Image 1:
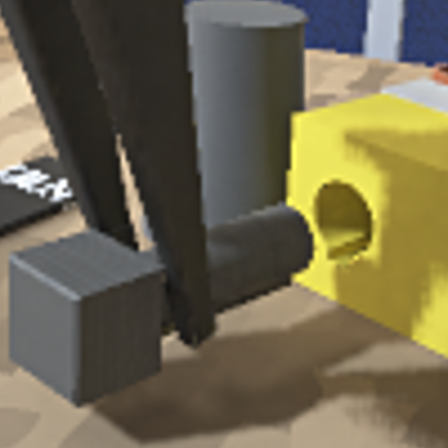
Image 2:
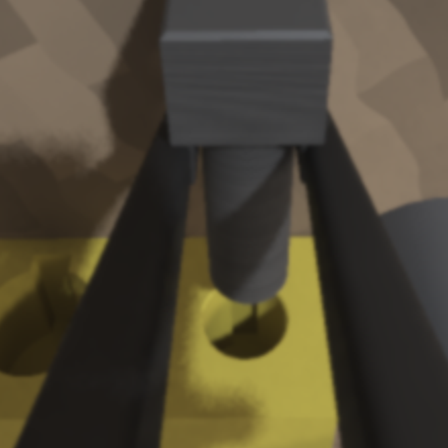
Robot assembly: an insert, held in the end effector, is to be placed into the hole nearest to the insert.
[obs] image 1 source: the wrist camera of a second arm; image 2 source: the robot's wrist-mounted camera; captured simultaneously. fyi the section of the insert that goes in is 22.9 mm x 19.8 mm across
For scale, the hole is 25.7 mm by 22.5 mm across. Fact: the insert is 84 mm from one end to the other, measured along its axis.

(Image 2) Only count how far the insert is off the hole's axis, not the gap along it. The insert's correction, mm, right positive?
-1.2 mm
